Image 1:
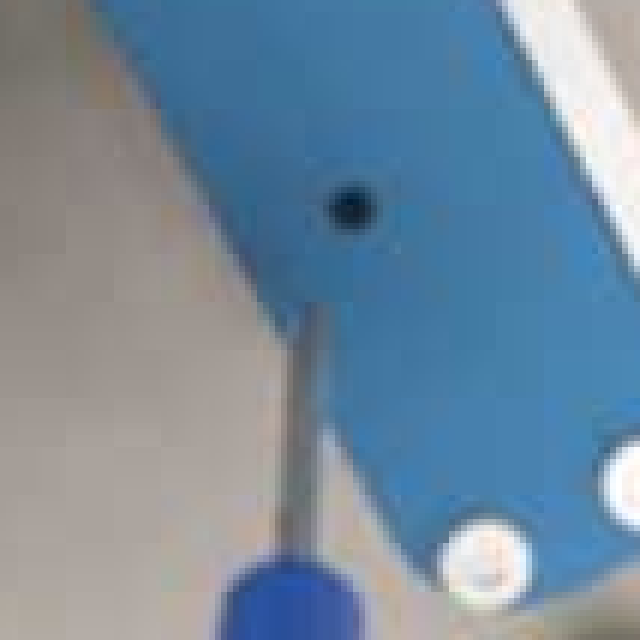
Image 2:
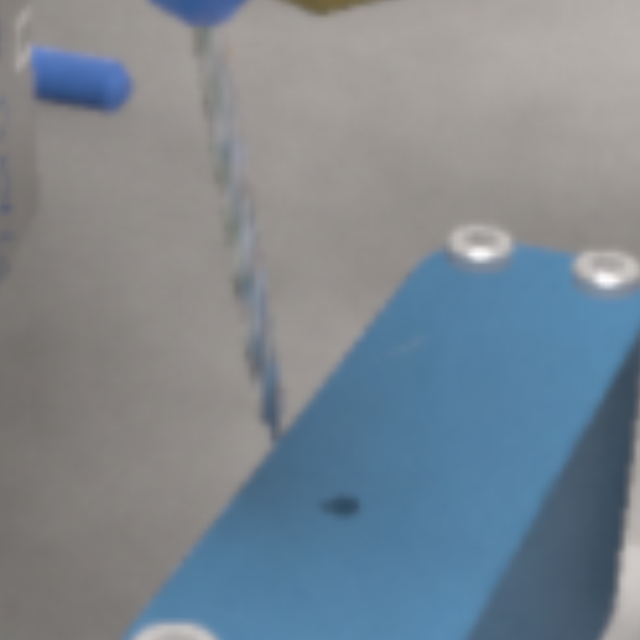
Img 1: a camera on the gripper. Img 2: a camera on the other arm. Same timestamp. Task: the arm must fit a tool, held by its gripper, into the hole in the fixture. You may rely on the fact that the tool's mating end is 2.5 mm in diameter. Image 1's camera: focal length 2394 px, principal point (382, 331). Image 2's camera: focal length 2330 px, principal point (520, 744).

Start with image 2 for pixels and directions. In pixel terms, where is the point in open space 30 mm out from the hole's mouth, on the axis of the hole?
(353, 154)
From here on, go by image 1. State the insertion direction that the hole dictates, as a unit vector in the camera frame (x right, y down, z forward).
[0.00, -0.26, 0.96]
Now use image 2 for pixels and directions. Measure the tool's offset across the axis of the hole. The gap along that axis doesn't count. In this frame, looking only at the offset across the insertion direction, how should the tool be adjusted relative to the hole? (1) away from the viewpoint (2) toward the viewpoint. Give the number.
1
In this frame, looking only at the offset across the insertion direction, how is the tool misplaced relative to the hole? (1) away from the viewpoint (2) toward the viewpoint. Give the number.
2
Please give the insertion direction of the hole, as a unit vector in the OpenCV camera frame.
[-0.08, 0.80, 0.59]
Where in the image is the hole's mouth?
(341, 504)
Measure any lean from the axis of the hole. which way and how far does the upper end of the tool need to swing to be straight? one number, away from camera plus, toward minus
+8°
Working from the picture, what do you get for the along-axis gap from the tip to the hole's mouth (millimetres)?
6.5 mm
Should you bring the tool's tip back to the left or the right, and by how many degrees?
The left, 8°
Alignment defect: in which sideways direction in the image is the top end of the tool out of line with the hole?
Left
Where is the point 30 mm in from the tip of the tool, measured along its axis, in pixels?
(220, 97)
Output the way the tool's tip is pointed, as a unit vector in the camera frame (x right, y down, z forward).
[0.05, 0.71, 0.70]
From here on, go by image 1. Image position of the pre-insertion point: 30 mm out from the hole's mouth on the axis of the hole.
(343, 323)
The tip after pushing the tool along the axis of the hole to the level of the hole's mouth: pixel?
(313, 280)
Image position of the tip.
(310, 304)
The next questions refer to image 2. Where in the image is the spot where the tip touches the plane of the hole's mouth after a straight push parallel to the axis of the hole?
(273, 511)
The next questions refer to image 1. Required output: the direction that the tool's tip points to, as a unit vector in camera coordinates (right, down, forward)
[0.00, -0.44, 0.90]
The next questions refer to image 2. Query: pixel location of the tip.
(274, 441)
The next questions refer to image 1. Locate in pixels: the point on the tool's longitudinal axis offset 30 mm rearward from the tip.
(296, 538)
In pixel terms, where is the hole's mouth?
(351, 209)
